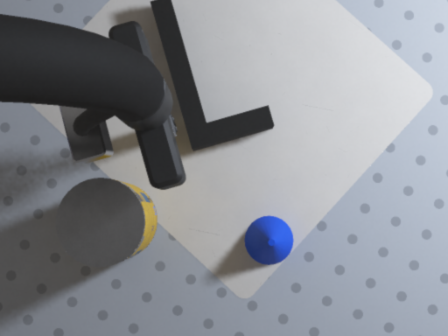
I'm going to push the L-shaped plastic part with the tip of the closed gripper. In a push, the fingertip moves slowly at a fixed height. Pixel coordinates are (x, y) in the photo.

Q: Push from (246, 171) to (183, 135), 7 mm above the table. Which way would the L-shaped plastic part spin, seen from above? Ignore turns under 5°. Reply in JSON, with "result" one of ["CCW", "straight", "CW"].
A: {"result": "CW"}
